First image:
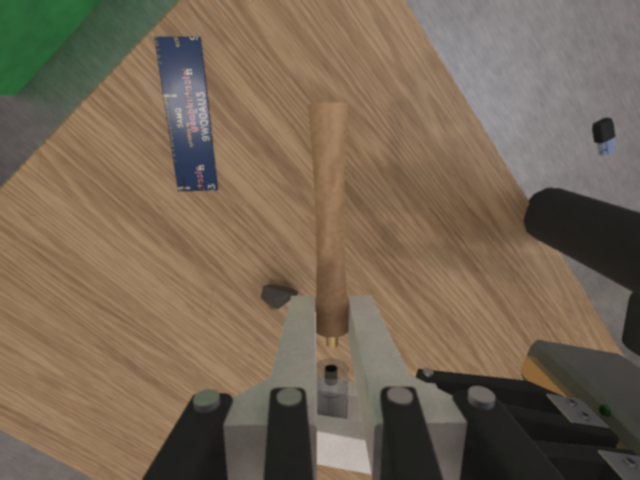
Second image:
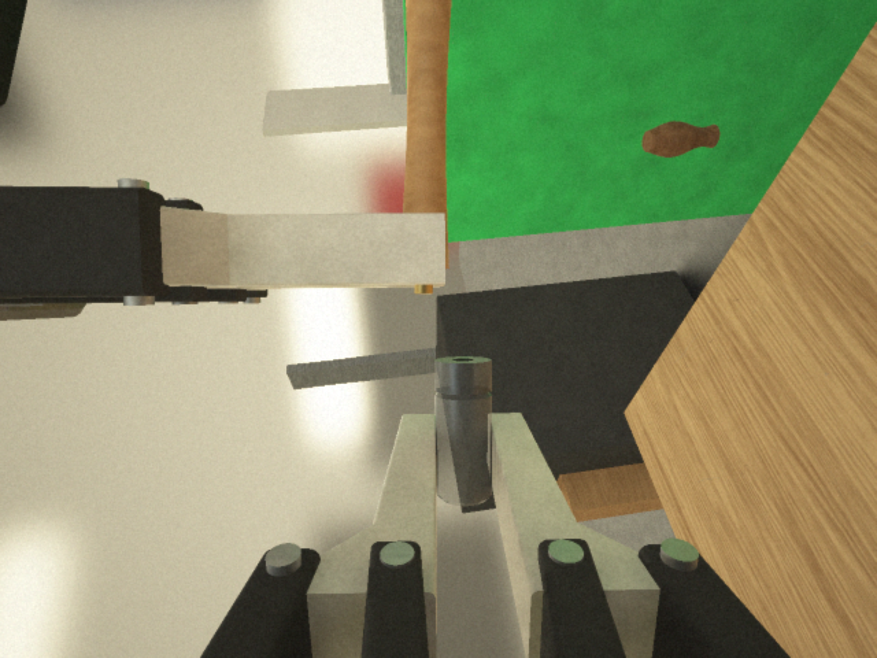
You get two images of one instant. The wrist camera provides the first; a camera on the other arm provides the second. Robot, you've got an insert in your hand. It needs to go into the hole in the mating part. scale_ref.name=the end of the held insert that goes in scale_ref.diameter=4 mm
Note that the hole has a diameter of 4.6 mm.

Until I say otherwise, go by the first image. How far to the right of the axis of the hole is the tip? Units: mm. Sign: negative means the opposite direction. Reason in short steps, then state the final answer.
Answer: Tip at (332, 345), hole at (331, 368)
Gap along the axis ≈ 14.5 mm
Pushed straight in, it lands at (331, 383)
Its miss has a component of 0.9 px to the right
Scale that way ≈ 2.92 px/mm
Offset = 0.9 / 2.92 = 0.3 mm
So: 0.3

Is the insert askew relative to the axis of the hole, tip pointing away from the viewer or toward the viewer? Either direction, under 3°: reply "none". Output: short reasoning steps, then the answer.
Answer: Tip at (332, 345)
50 mm back along its center line: (329, 188)
If it were straight, that would be at (334, 189)
The difference has a component of 0.7 px away from the viewer
At about 0.46 px/mm, that's 0.7 / 0.46 = 1.5 mm
Its rear end leans asin(1.5 / 50) = 2° that way, so its tip points toward the viewer
So: none

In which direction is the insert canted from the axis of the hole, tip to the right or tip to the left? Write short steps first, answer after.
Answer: Tip at (332, 345)
50 mm back along its center line: (329, 188)
If it were straight, that would be at (334, 189)
The difference has a component of 4.7 px to the left
At about 3.5 px/mm, that's 4.7 / 3.5 = 1.3 mm
Its rear end leans asin(1.3 / 50) = 1° that way, so its tip points to the right
So: Right

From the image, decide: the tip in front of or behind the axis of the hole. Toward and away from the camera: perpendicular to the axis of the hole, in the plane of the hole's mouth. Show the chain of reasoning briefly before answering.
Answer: The first image: tip at (332, 345), hole at (331, 368)
The second image: tip at (423, 293), hole at (462, 359)
Let g be the gap along the axis, d the offset away from the first image's camera, and s the offset to the right in the first image
s ≈ 0.3 mm
In the first image it looks 7.0 mm out along the axis: 0.82 g + 0.58 d = 7.0
In the second image it looks -8.4 mm across the axis (right is positive): 1.0 d = -8.4
Solving: g = 14.5 mm, d = -8.4 mm
So: In front

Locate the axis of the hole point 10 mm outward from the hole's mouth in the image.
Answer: (331, 343)

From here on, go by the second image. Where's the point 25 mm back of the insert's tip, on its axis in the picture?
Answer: (425, 177)

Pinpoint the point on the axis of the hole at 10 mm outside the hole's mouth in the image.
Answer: (462, 314)

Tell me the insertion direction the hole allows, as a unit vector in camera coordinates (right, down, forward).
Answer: [0.01, 1.00, 0.06]

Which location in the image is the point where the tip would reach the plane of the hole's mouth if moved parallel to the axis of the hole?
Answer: (424, 360)
